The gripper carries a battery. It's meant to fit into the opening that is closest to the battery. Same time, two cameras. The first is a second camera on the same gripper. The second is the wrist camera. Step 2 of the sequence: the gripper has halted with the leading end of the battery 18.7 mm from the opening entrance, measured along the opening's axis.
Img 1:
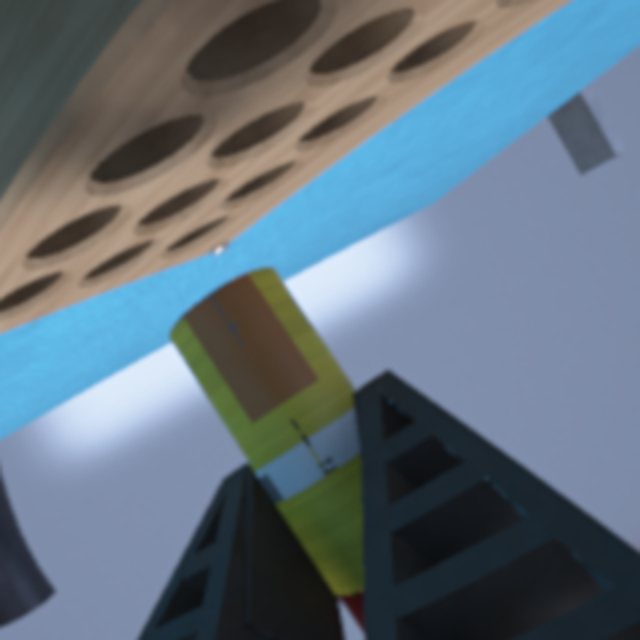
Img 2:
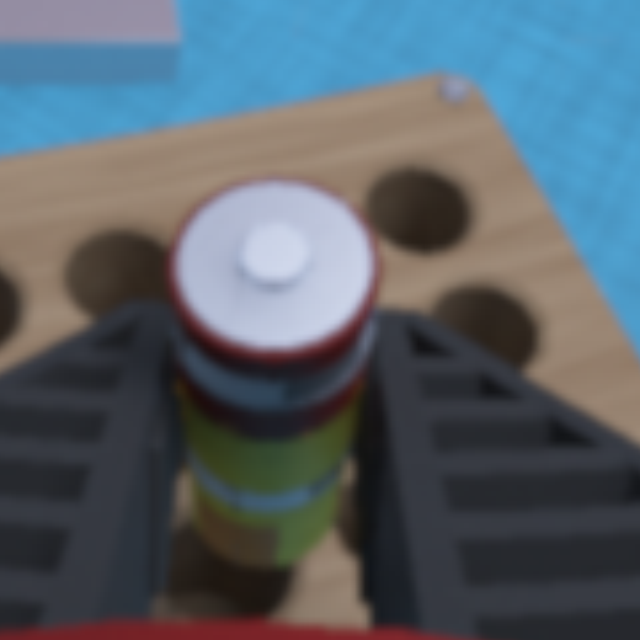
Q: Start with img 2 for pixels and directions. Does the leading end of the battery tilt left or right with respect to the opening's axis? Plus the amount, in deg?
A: right, 6°

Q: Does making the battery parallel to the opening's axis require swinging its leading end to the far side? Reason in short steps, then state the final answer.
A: If it were straight, the battery would be seen about 25° from end-on
It's seen about 19° from end-on
Its back end leans 25 - 19 = 6° to the near side, so its leading end points to the far side
Answer: no

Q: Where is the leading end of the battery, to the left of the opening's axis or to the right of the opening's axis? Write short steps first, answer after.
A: Leading end at (265, 500), opening at (228, 565)
Gap along the axis ≈ 18.7 mm
Pushed straight in, it lands at (240, 565)
Its miss has a component of 10.8 px right
Scale that way ≈ 9.21 px/mm
Offset = 10.8 / 9.21 = 1.2 mm
Answer: right

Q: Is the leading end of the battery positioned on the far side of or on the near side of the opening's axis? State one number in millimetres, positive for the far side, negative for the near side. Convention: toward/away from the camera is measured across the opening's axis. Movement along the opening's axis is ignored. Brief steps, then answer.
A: Img 2: leading end at (265, 500), opening at (228, 565)
Img 1: leading end at (220, 301), opening at (151, 156)
Let g be the gap along the axis, d the offset away from img 2's camera, and s the offset to the right in img 2
s ≈ 1.2 mm
In img 2 it looks 7.4 mm out along the axis: 0.37 g + 0.93 d - 0.01 s = 7.4
In img 1 it looks 17.9 mm out along the axis: 0.95 g + 0.32 d + 0.05 s = 17.9
Solving: g = 18.6 mm, d = 0.6 mm
Answer: 0.6
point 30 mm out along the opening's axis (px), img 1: (277, 384)
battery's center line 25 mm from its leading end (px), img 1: (343, 488)
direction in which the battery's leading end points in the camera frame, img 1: [-0.55, -0.83, 0.10]
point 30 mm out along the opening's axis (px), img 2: (269, 453)
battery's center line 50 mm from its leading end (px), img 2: (274, 261)
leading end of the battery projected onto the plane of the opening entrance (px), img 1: (144, 162)
